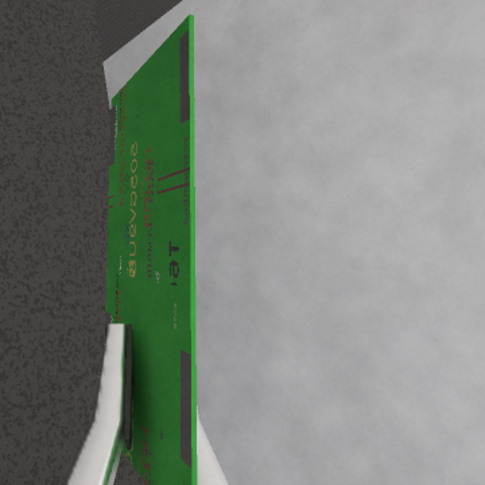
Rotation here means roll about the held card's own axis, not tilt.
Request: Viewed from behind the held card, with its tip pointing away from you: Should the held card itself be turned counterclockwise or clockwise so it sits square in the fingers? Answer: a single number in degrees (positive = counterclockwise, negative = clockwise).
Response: 19
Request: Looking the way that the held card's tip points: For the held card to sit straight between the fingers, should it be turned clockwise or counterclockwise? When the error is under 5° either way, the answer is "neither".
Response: Counterclockwise
